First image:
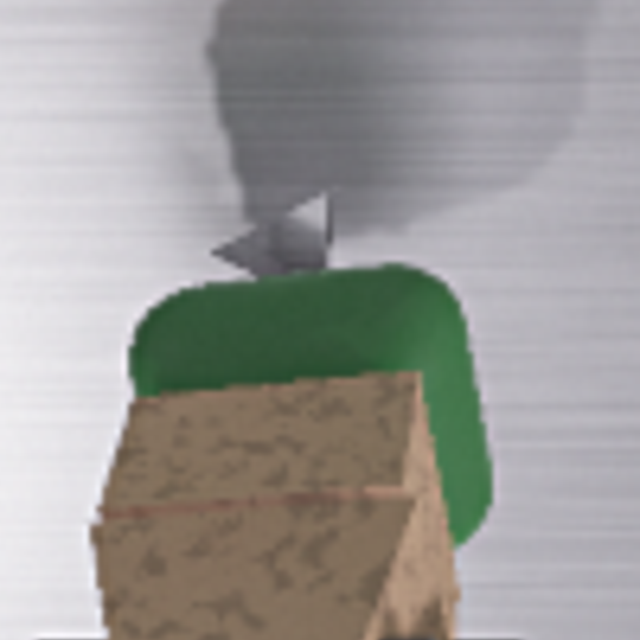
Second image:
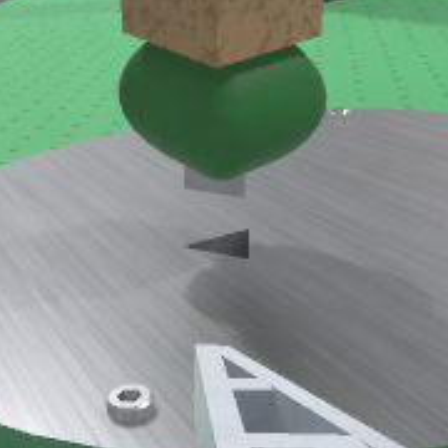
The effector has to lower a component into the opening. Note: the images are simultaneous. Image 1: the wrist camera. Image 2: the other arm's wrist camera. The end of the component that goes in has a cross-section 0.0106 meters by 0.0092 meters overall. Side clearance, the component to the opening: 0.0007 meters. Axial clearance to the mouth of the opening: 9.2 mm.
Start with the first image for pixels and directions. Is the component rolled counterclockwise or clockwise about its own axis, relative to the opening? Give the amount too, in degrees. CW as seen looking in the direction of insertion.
13 degrees counterclockwise
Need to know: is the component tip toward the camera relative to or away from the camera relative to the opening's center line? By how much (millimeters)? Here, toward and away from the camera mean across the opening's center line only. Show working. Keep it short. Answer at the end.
The first image: tip at [331, 319], opening at [289, 252]
The second image: tip at [220, 185], opening at [225, 244]
Let g be the gap along the axis, d the offset away from the first image's camera, and s the offset to the right in the first image
s ≈ 2.9 mm
In the first image it looks 6.4 mm out along the axis: 0.52 g + 0.86 d - 0.01 s = 6.4
In the second image it looks 9.8 mm out along the axis: 0.93 g + 0.22 d + 0.31 s = 9.8
Solving: g = 9.1 mm, d = 2.0 mm
Answer: 2.0 mm away
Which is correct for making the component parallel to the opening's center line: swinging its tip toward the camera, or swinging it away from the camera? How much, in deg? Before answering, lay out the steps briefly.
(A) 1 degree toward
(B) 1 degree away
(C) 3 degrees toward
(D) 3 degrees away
If it were straight, the component would be seen about 33° from end-on
It's seen about 32° from end-on
Its tail end leans 33 - 32 = 1° toward the camera, so its tip points away from the camera
Answer: A
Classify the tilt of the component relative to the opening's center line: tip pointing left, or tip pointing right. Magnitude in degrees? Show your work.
Tip at [331, 319]
30 mm back along its center line: [292, 522]
If it were straight, that would be at [361, 528]
The difference has a component of 67.9 px left
At about 12.95 px/mm, that's 67.9 / 12.95 = 5.2 mm
Its tail end leans asin(5.2 / 30) = 10° that way, so its tip points right
Answer: 10 degrees right
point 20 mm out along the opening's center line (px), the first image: [304, 373]
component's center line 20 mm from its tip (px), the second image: [220, 72]
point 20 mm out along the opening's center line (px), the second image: [215, 128]
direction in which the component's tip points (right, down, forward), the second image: [0.04, 0.90, 0.43]
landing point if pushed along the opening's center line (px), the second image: [224, 236]
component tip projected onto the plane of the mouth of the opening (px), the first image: [323, 265]
